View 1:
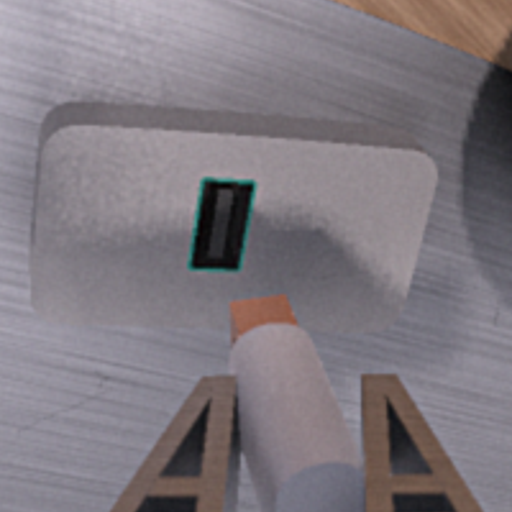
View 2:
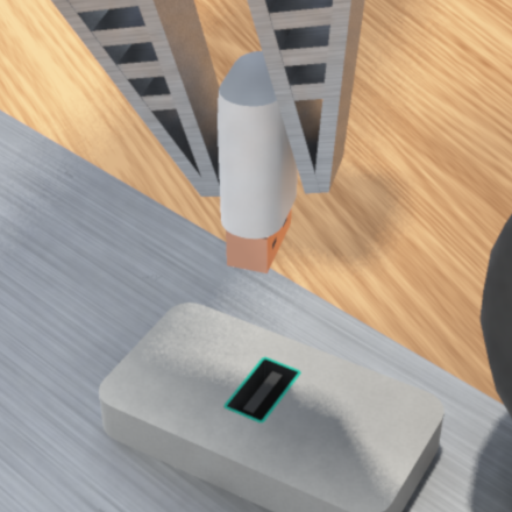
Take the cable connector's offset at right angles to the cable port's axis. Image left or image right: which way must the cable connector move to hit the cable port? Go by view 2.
Image right
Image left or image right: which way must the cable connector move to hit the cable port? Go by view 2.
Image right
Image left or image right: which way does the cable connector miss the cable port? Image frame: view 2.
Image left
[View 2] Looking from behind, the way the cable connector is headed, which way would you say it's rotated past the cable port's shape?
Counterclockwise.
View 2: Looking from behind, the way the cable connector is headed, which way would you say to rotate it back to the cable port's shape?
Clockwise.
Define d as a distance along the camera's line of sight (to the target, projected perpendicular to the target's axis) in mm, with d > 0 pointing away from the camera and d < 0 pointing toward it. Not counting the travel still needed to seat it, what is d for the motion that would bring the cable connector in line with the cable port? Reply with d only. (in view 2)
-1
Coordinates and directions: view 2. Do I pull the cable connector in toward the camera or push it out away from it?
Pull it in toward the camera, 1 mm.
